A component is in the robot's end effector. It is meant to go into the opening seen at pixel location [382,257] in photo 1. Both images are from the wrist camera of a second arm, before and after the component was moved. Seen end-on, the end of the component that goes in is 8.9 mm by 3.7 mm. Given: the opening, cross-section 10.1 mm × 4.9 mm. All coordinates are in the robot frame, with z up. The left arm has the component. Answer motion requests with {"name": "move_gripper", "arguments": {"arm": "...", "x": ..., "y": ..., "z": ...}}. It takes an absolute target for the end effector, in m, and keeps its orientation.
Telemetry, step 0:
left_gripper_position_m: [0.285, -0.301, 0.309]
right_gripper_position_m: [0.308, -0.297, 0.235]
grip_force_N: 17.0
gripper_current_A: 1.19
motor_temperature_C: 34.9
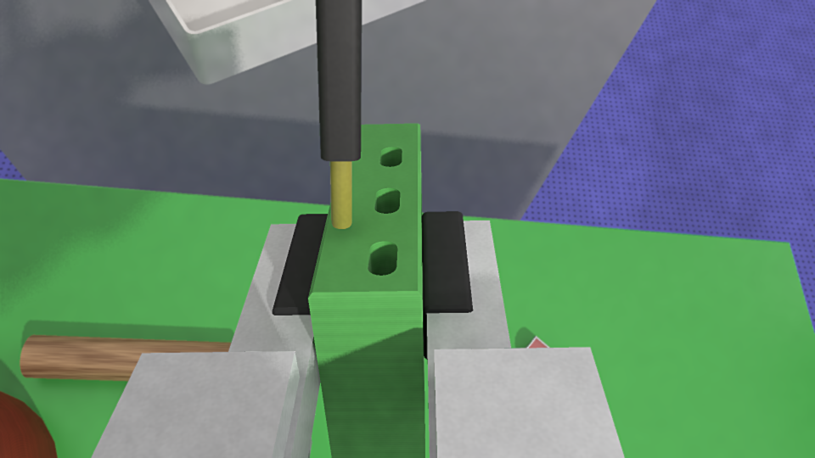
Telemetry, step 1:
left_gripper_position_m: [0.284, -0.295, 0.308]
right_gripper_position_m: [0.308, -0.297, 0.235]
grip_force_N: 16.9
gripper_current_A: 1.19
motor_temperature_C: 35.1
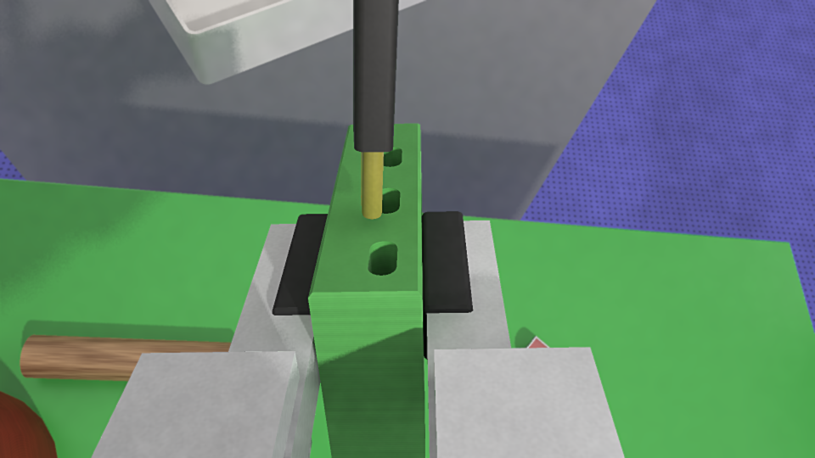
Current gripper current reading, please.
1.19 A
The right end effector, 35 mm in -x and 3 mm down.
{"name": "move_gripper", "arguments": {"arm": "right", "x": 0.273, "y": -0.297, "z": 0.232}}
